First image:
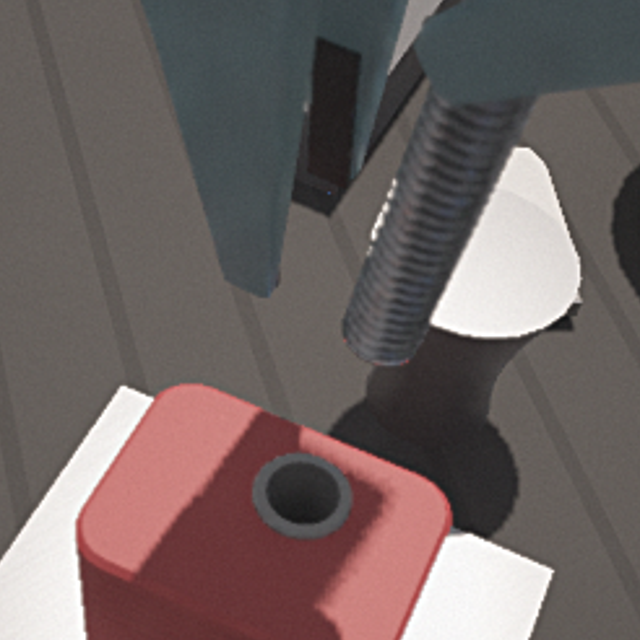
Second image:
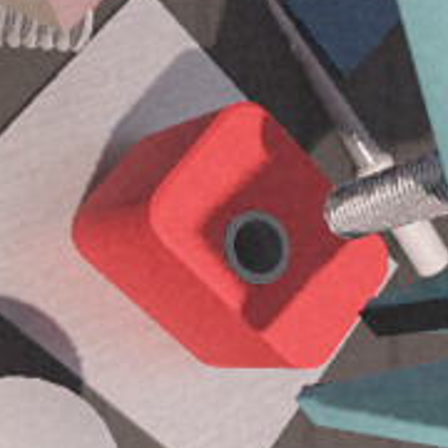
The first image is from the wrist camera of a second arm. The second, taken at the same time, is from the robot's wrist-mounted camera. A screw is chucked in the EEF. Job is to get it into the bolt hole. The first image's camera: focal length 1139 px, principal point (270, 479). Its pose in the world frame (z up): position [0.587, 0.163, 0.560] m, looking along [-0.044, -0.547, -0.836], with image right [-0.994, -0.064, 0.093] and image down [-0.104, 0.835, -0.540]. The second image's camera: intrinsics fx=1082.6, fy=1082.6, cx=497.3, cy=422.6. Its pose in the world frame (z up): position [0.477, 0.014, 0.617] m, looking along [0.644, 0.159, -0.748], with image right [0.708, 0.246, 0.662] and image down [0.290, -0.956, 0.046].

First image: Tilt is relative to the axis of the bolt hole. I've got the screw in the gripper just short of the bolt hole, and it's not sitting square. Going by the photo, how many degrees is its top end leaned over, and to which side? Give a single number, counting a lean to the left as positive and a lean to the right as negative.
-5°

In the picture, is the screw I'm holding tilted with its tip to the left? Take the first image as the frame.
Yes
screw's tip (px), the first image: (379, 335)
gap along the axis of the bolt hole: 38.9 mm
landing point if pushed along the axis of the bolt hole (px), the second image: (240, 231)
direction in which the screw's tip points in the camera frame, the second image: [-0.60, 0.01, 0.80]
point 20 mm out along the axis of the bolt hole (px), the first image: (320, 414)
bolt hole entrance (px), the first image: (303, 492)
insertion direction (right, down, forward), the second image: [-0.66, -0.05, 0.75]
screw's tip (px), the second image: (347, 212)
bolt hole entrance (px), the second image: (258, 246)
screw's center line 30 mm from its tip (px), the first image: (458, 149)
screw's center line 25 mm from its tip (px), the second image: (426, 186)

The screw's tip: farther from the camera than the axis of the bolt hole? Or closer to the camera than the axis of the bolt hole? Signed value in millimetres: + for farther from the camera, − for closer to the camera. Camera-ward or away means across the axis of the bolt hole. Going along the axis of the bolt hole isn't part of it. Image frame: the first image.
-0.5
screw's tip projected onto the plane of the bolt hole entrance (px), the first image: (334, 503)
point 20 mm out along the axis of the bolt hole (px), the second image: (310, 239)
